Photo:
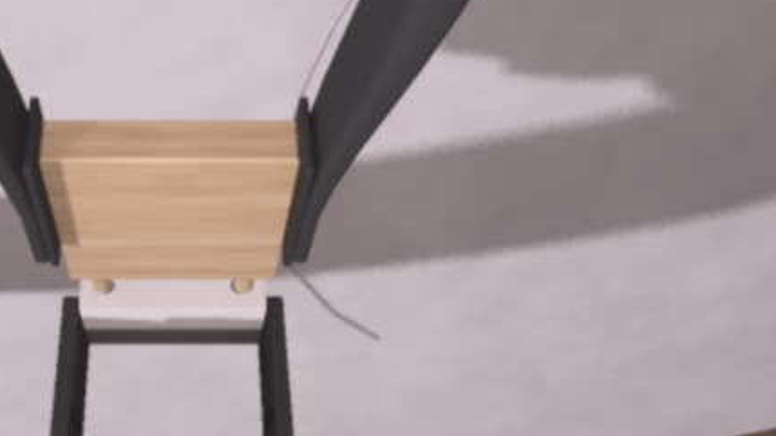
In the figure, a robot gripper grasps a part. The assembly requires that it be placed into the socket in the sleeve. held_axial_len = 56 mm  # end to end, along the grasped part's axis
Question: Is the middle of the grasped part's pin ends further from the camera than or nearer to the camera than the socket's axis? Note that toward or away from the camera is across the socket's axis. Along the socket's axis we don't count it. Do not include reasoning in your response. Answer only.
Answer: nearer
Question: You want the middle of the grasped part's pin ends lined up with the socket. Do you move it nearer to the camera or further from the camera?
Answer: further
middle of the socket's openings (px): (172, 285)
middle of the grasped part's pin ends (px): (173, 286)
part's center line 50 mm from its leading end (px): (169, 160)
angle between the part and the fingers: 0°
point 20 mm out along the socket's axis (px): (171, 245)
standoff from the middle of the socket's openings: 8 mm
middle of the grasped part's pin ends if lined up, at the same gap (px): (172, 269)
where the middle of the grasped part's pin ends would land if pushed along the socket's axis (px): (173, 301)
